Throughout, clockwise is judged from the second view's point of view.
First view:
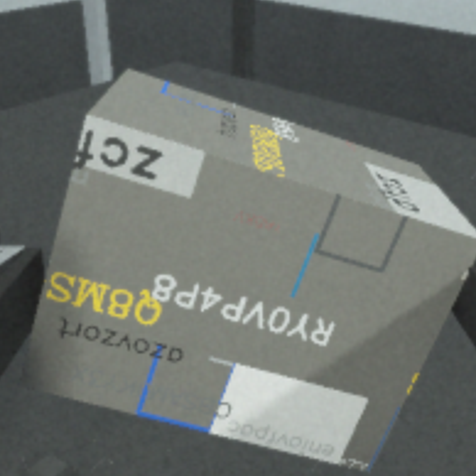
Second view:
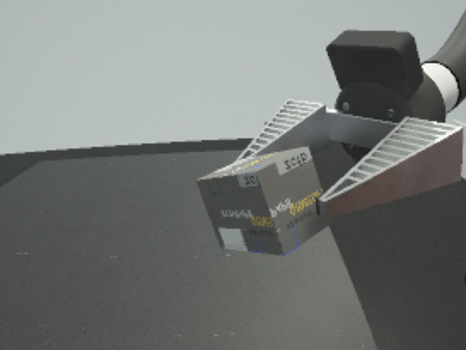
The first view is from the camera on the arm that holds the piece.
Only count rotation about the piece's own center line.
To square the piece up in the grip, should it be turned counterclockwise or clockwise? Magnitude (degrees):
Clockwise, 18.4°
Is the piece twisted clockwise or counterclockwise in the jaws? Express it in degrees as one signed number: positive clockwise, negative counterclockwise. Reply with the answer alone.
-18.4
